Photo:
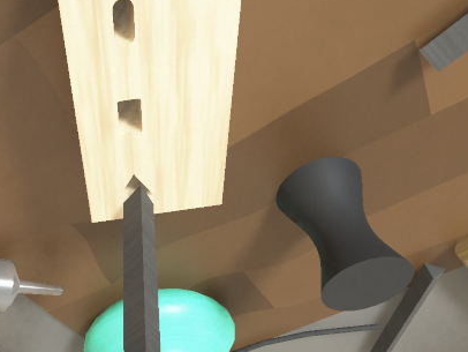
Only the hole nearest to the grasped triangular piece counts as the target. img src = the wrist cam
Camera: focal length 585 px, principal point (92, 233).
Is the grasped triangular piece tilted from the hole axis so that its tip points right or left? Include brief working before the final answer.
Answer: Tip at (139, 197)
30 mm back along its center line: (142, 303)
If it were straight, that would be at (161, 301)
The difference has a component of 19.3 px left
At about 4.93 px/mm, that's 19.3 / 4.93 = 3.9 mm
Its rear end leans asin(3.9 / 30) = 7° that way, so its tip points right
Answer: Right
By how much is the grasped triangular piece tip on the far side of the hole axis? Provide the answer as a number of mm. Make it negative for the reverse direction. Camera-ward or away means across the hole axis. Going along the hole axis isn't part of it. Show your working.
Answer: Tip at (139, 197), hole at (134, 189)
Gap along the axis ≈ 0.7 mm
Pushed straight in, it lands at (138, 195)
Its miss has a component of 6.5 px to the far side
Scale that way ≈ 2.96 px/mm
Offset = 6.5 / 2.96 = 2.2 mm
Answer: 2.2
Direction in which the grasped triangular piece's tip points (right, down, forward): [0.03, -0.76, 0.65]
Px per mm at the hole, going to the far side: 3.0
